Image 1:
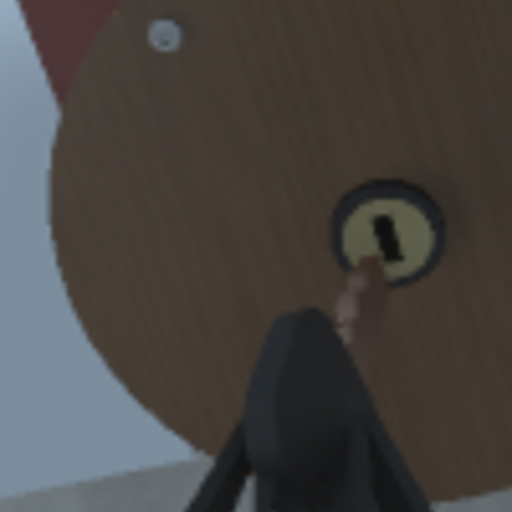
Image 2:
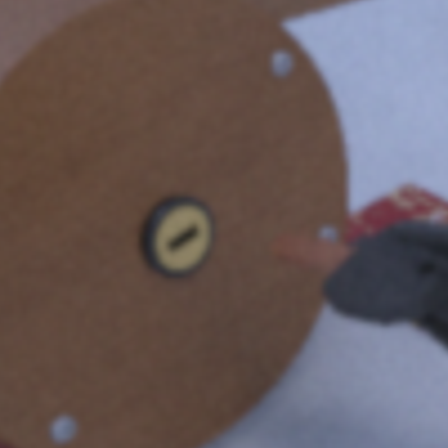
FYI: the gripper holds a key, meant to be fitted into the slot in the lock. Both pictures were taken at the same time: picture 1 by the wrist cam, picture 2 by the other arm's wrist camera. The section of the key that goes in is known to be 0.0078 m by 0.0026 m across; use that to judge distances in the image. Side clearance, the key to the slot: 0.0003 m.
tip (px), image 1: (372, 262)
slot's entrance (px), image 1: (387, 239)
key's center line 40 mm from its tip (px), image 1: (318, 460)
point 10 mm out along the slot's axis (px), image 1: (386, 271)
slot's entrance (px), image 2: (183, 238)
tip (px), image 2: (277, 243)
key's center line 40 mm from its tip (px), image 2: (410, 272)
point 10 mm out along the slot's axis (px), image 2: (216, 249)
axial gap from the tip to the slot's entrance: 21 mm
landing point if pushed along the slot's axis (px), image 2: (209, 221)
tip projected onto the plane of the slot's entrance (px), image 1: (375, 196)

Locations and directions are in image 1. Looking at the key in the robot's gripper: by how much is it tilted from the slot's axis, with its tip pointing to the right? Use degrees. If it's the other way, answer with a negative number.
7

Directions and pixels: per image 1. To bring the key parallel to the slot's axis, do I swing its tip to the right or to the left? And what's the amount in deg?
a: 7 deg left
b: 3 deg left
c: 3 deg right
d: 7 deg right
a

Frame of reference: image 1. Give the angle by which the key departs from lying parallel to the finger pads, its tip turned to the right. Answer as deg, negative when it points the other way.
10

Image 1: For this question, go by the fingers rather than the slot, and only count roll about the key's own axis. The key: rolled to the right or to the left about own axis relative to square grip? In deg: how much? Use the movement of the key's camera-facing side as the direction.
left, 28 deg

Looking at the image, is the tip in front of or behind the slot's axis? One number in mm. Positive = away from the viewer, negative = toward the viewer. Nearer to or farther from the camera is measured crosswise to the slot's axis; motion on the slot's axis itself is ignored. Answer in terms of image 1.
-7

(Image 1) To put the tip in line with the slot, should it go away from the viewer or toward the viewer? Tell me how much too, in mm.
away, 7 mm

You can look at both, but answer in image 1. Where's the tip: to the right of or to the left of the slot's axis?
left

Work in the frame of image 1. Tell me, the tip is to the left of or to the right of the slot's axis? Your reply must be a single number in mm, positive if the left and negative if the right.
2

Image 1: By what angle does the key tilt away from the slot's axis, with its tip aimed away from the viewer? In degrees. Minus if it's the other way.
-5

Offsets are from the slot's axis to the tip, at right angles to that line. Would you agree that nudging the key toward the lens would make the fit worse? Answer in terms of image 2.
No

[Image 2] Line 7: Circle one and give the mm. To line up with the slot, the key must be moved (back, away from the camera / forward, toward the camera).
Forward, toward the camera, 5 mm
